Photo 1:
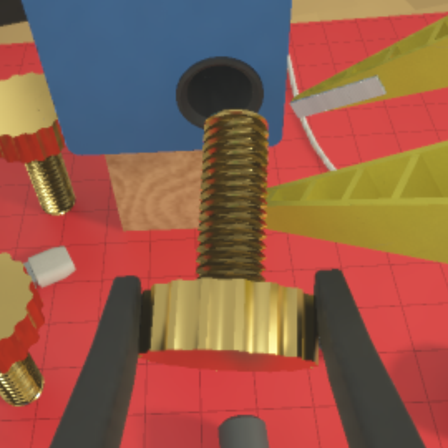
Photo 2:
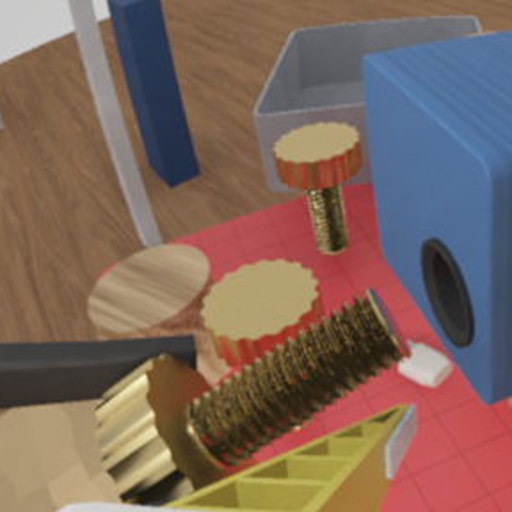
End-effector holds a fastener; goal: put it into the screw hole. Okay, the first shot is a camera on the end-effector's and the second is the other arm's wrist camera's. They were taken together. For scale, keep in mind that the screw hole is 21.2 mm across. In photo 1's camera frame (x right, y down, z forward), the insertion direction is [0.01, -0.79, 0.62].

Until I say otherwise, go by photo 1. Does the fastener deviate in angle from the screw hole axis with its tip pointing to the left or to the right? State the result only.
right
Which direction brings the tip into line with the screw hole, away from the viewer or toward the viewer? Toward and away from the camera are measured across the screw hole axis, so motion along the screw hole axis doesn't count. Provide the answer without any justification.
away
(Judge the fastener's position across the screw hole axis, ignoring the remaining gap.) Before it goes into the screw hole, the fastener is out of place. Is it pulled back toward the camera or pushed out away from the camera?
Pulled back
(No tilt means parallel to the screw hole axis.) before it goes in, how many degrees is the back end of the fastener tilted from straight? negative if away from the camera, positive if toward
-21°
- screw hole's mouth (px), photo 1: (219, 97)
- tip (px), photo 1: (236, 124)
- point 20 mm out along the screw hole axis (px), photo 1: (221, 139)
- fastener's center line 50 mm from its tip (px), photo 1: (229, 285)
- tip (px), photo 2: (391, 321)
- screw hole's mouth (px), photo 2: (443, 294)
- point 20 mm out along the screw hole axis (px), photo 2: (366, 320)
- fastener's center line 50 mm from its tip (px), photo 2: (221, 429)
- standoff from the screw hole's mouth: 15 mm
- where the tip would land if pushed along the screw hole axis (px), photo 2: (451, 300)
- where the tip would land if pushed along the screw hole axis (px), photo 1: (234, 92)
